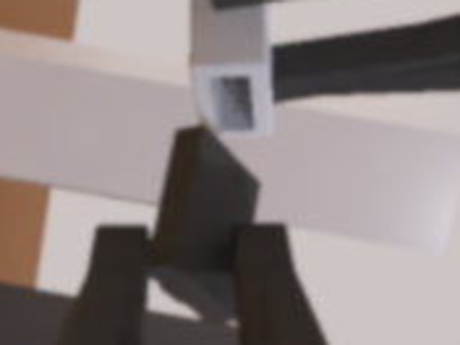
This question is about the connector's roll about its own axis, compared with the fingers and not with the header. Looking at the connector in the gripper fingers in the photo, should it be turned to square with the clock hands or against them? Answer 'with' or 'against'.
with
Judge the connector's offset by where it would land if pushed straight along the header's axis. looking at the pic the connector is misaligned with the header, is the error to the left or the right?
to the left
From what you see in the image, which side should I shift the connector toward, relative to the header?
The right
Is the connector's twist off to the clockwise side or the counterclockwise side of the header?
counterclockwise
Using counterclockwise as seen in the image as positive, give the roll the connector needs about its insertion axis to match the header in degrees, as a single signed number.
-27
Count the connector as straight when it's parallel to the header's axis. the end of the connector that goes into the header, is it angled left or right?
right
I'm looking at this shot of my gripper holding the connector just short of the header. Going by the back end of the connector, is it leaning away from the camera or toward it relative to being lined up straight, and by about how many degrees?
Toward the camera, 6°
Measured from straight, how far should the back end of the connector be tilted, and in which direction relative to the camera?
6°, away from the camera
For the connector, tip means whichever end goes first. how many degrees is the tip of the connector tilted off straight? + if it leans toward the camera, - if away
-6°
